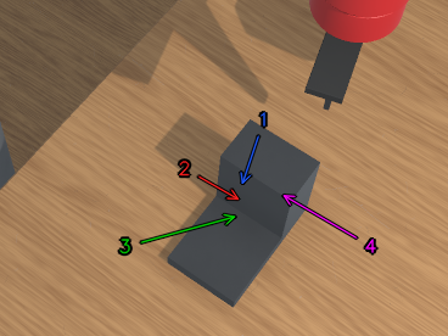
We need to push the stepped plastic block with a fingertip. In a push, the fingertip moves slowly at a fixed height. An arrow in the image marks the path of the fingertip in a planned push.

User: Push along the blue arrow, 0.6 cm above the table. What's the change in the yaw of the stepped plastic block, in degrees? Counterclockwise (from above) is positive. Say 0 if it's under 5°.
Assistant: 18
